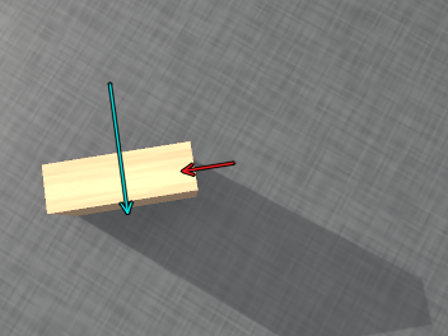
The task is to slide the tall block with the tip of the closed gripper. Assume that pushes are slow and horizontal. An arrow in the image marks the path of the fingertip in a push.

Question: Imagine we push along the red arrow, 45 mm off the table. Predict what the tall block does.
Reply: It slides along with almost no turn.
